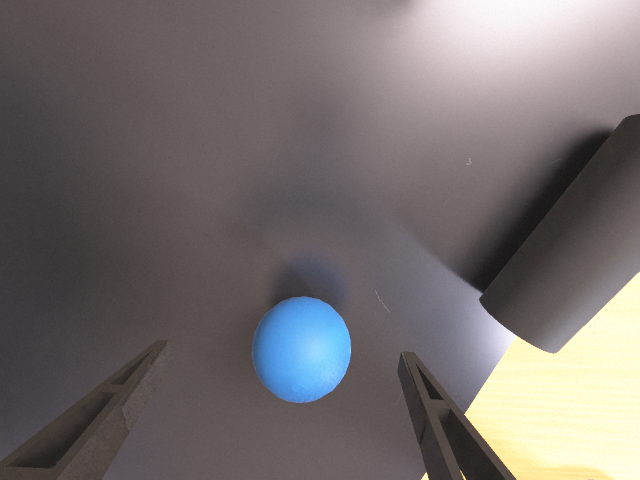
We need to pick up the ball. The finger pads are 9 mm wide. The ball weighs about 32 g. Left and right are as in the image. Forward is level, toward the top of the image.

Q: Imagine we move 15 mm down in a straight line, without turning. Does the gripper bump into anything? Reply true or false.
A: false
